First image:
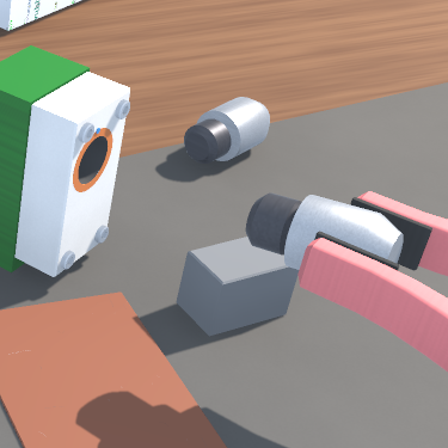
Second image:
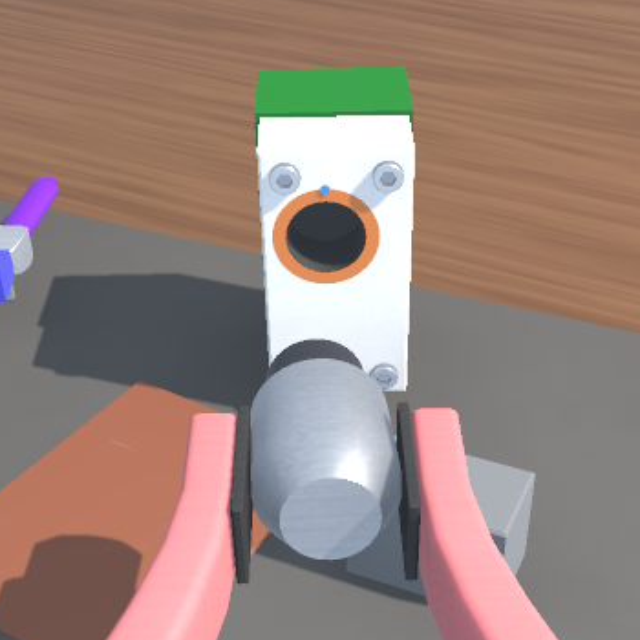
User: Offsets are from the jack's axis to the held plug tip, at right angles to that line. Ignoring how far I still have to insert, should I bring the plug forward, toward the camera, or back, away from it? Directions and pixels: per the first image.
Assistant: I should bring it back.
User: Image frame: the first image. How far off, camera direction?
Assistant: 6 mm too close to the camera.
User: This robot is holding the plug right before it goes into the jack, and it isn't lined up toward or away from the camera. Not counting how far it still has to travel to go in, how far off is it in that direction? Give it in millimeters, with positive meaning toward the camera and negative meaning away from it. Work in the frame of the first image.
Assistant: +6 mm
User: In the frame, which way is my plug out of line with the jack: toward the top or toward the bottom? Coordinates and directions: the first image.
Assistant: top
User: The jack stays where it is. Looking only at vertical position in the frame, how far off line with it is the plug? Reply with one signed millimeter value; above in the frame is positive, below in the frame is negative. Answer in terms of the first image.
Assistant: +4 mm
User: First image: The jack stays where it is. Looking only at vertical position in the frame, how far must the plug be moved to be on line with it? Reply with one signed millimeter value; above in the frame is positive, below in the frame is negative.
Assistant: -4 mm
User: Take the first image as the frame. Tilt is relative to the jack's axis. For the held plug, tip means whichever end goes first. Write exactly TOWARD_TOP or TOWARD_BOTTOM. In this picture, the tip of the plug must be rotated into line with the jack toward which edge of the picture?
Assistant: TOWARD_TOP
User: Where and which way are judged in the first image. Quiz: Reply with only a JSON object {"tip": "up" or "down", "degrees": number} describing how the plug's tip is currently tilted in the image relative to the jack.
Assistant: {"tip": "down", "degrees": 7}
